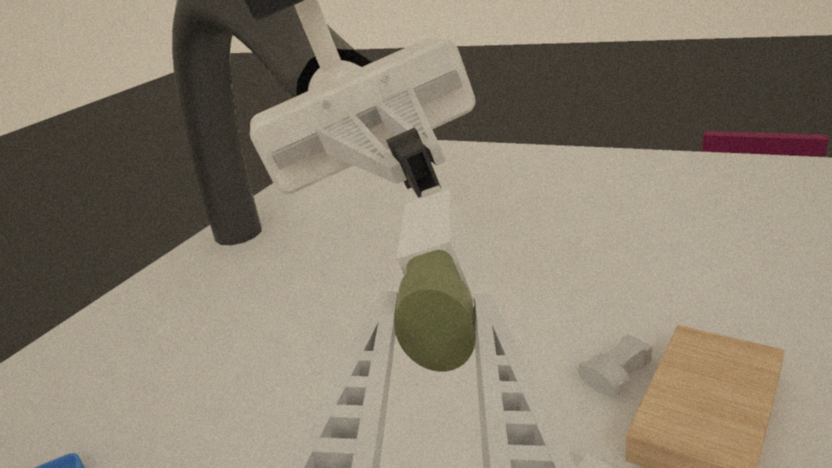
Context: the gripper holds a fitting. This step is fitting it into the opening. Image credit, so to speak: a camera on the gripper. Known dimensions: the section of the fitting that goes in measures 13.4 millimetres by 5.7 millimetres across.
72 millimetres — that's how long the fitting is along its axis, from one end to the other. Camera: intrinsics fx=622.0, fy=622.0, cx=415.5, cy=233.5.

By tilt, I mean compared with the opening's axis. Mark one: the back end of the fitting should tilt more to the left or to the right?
right
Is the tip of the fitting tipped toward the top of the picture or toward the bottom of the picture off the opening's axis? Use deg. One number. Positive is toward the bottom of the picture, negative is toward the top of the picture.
-4
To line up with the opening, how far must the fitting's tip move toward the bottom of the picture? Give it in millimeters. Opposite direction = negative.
-2.6
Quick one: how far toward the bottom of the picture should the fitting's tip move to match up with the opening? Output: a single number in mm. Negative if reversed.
-2.6
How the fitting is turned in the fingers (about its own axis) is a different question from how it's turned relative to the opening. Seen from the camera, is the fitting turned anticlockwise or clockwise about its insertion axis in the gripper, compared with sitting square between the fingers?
Anticlockwise
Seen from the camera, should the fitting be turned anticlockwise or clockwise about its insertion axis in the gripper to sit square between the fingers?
Clockwise
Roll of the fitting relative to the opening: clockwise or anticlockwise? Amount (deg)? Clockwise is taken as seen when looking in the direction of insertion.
0°
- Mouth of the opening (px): (421, 172)
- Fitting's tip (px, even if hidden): (438, 202)
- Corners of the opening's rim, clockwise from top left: (406, 158), (422, 151), (436, 186), (420, 193)
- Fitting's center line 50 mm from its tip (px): (436, 280)
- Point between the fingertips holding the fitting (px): (435, 305)
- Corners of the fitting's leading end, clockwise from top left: (426, 191), (439, 187), (449, 214), (437, 218)
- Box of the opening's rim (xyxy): [406, 151, 436, 193]
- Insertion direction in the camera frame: [-0.18, -0.35, 0.92]
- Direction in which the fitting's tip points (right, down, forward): [0.04, -0.42, 0.90]
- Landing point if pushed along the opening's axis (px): (421, 179)
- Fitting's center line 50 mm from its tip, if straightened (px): (483, 265)
